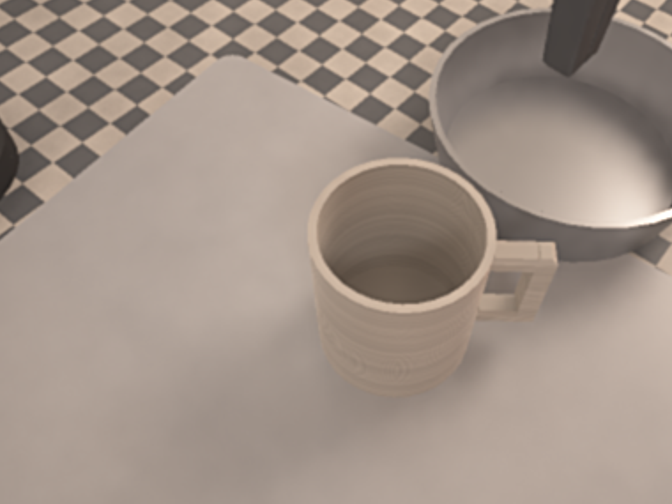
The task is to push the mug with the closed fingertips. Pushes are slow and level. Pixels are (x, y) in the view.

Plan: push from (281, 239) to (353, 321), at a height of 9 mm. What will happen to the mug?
It slides, and turns counterclockwise by about 10° (seen from above).
